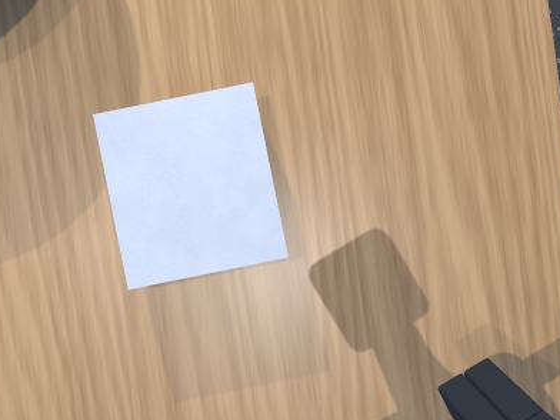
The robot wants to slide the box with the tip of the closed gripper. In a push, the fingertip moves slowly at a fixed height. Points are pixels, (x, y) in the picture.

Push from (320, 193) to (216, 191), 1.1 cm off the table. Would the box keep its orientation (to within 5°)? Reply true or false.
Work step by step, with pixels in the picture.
In the picture, it goes mostly left.
The center of mass is at (194, 189).
The push's line passes through the center of mass.
Pushing left, through the center of mass, slides it with almost no turn.
Answer: true
